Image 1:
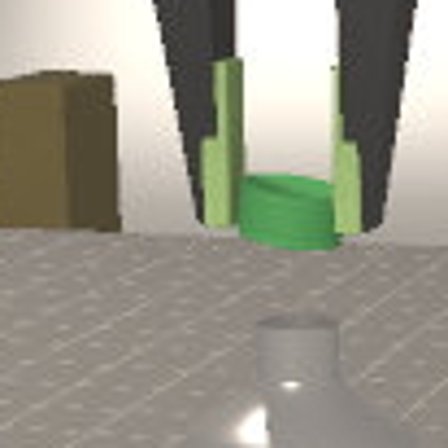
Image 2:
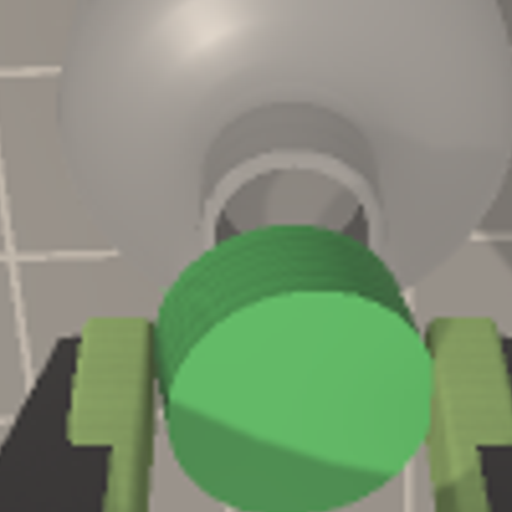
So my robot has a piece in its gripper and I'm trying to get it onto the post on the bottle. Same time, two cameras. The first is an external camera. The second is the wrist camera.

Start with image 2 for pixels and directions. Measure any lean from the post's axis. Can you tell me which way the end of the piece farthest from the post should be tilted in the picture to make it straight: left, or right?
Left

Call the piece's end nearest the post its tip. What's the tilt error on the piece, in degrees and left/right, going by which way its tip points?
9° left

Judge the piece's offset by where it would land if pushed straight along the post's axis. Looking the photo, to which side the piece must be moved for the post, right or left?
Right

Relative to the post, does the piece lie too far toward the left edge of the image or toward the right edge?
It lies too far toward the left edge.

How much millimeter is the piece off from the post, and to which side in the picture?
2 mm to the left
